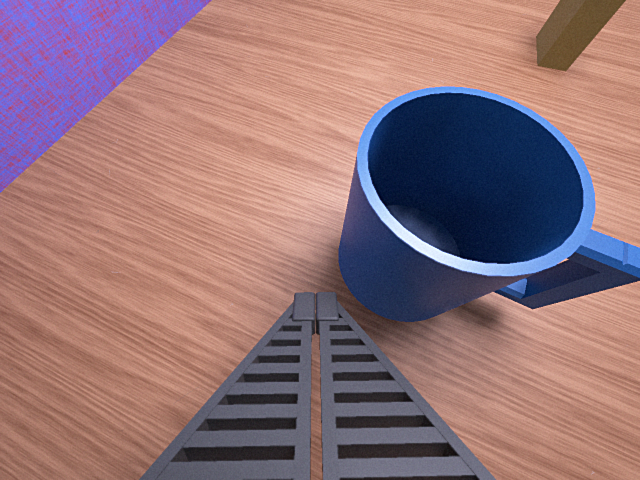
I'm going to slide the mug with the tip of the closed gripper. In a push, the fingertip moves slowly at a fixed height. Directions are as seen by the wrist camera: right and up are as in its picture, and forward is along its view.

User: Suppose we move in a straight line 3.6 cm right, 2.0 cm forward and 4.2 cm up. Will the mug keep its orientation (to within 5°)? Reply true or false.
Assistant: false

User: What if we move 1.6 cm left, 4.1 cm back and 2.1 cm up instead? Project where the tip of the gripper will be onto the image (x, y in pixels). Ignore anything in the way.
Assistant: [245, 248]

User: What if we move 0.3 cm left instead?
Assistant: [307, 299]

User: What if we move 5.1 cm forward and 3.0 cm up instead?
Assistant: [316, 228]
